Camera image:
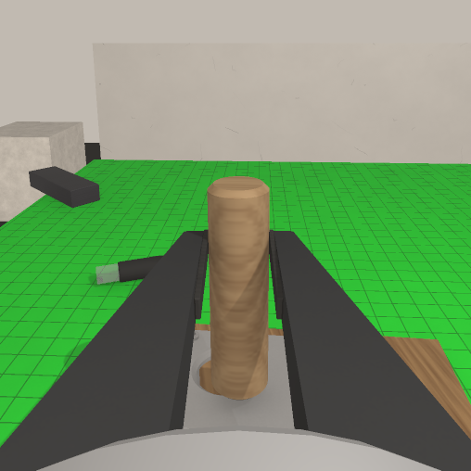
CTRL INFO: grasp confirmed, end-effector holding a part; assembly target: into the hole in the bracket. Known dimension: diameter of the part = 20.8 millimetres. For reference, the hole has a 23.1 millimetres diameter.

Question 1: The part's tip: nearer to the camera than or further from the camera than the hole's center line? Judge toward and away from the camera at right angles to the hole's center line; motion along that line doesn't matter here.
nearer

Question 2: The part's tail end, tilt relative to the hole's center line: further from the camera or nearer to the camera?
further

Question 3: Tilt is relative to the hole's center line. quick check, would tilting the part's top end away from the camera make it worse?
yes

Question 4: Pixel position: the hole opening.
(225, 369)

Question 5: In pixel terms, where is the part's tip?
(239, 382)

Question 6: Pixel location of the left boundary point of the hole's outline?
(196, 369)

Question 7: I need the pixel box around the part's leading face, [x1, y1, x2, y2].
[217, 367, 262, 400]

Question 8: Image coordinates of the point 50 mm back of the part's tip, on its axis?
(238, 257)

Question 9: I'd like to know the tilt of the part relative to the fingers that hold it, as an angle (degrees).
97°

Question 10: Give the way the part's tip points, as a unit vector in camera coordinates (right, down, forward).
[0.01, 0.98, 0.21]

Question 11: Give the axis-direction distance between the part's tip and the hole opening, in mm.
4.4 mm

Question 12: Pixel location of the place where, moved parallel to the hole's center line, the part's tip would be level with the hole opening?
(239, 392)

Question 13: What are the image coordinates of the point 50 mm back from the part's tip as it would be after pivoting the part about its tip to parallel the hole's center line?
(239, 258)
